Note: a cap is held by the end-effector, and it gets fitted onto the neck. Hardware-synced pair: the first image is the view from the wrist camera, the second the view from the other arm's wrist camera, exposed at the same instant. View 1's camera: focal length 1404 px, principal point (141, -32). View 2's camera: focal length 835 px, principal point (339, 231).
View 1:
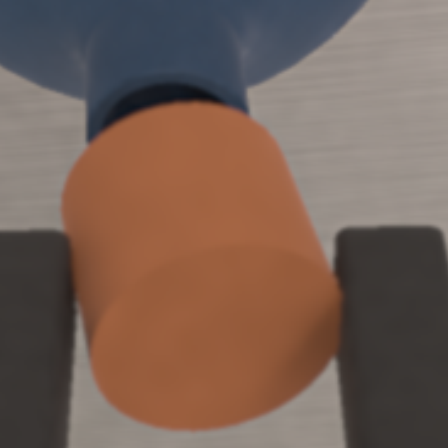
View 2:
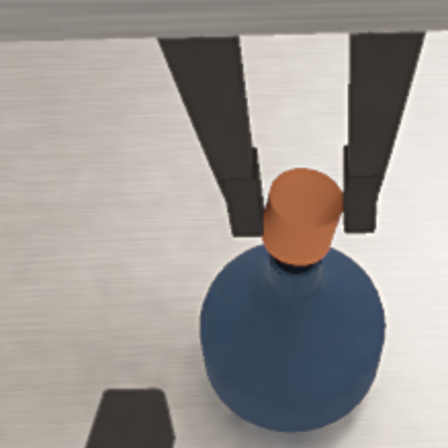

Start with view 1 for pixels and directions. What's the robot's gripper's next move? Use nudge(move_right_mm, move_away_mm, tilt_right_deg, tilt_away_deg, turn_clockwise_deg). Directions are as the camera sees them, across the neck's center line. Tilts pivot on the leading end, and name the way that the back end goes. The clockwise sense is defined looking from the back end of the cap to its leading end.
nudge(-0.1, 1.0, -9, 3, 0)
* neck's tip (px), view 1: (168, 134)
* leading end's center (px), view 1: (174, 193)
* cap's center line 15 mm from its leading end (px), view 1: (213, 320)
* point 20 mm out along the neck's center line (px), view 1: (181, 304)
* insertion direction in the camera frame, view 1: [-0.03, -0.59, 0.81]
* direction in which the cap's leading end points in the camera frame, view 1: [-0.18, -0.53, 0.83]
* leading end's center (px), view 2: (296, 235)
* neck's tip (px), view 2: (295, 255)
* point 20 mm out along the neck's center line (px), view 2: (296, 215)
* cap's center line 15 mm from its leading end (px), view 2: (305, 202)
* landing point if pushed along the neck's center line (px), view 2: (295, 252)
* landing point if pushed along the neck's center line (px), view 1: (169, 125)
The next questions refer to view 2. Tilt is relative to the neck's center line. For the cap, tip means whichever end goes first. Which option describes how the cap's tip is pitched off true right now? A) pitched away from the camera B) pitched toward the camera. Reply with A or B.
B
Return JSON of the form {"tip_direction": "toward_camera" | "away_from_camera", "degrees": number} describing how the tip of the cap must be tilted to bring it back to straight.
{"tip_direction": "away_from_camera", "degrees": 3.7}
